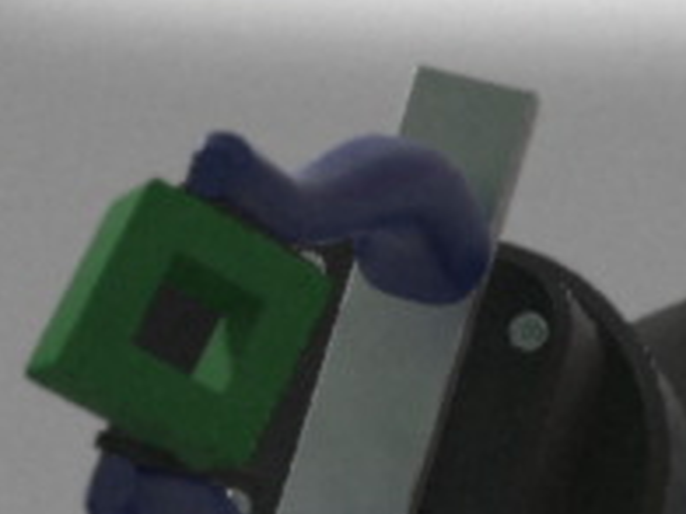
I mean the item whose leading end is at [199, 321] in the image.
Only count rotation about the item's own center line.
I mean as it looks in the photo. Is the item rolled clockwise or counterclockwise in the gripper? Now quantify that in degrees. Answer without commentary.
Clockwise, 11 deg
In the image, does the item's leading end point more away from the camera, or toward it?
Toward
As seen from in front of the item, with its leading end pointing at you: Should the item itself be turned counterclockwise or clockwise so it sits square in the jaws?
Counterclockwise
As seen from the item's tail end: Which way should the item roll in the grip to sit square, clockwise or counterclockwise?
Clockwise
